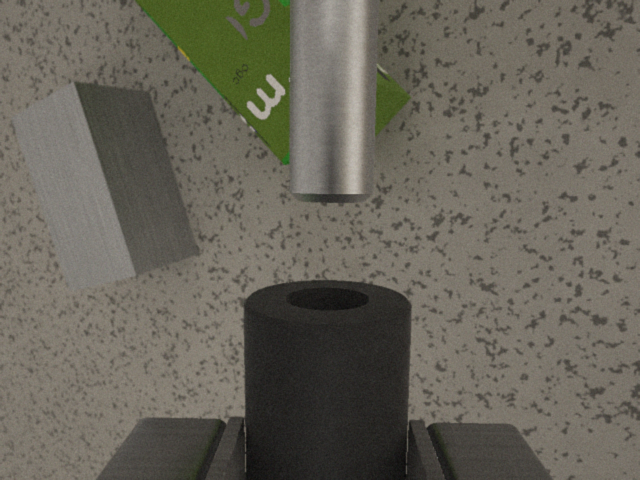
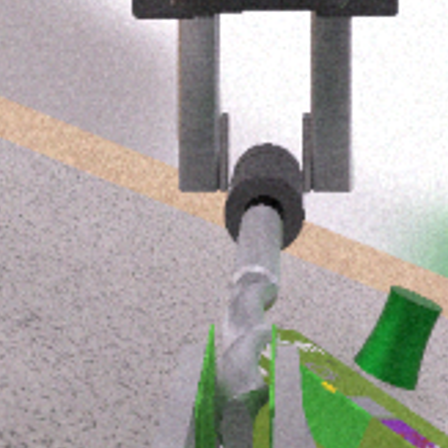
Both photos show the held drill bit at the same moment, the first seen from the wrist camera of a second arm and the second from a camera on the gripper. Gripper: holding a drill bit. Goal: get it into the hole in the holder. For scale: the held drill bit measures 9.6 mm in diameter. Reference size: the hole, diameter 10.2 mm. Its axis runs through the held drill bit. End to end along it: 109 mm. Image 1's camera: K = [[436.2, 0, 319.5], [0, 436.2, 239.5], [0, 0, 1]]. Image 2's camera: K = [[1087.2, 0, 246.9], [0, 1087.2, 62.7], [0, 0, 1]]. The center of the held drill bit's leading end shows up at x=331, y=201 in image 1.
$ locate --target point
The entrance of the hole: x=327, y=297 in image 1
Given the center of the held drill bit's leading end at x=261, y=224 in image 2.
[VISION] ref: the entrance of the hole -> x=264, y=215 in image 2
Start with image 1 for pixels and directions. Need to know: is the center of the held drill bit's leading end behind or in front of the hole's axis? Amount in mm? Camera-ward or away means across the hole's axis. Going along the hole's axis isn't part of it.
0.8 mm in front
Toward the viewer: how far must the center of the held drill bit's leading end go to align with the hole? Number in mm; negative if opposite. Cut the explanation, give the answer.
-0.8
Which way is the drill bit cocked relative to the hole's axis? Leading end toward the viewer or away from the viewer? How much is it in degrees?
0°
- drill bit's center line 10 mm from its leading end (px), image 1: x=332, y=111
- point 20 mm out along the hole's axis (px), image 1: x=329, y=127
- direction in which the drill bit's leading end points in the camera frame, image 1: [-0.01, 0.99, 0.13]
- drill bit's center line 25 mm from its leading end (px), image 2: x=258, y=254
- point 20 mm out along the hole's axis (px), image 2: x=262, y=237
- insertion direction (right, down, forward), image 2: [0.04, -0.11, 0.99]
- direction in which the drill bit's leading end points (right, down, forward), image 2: [0.04, -0.11, 0.99]
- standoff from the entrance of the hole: 11.6 mm
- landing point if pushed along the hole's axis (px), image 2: x=262, y=212
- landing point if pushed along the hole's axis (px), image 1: x=329, y=299
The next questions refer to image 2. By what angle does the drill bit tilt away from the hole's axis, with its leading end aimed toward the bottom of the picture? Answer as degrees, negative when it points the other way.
0
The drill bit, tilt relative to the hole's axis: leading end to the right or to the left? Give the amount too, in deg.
0°
